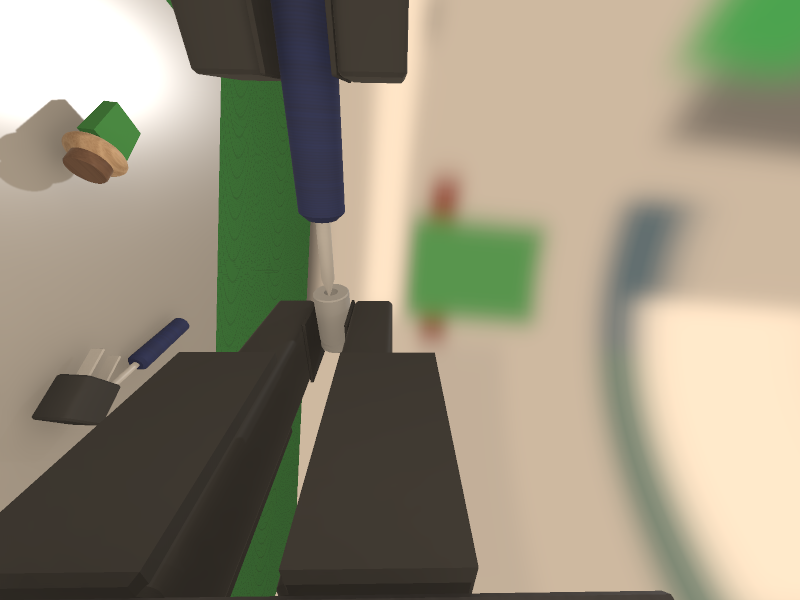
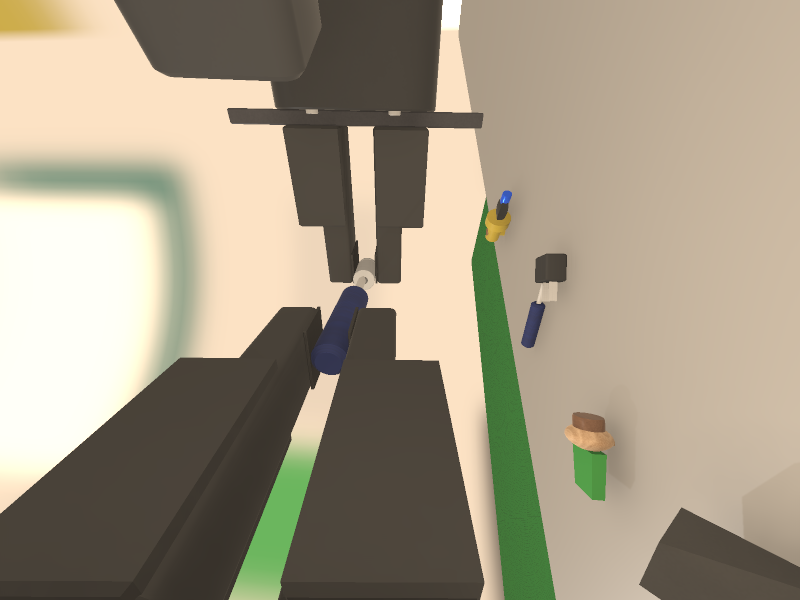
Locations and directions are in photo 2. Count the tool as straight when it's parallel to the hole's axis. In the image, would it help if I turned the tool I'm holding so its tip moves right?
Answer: No

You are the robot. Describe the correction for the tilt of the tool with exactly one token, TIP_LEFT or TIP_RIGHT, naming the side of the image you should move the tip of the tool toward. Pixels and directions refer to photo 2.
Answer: TIP_LEFT

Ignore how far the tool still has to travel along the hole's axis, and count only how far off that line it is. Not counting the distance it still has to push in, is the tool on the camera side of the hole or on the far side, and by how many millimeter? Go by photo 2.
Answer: On the camera side, 2.4 mm.

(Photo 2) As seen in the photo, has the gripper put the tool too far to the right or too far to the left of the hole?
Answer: It has put it too far to the left.
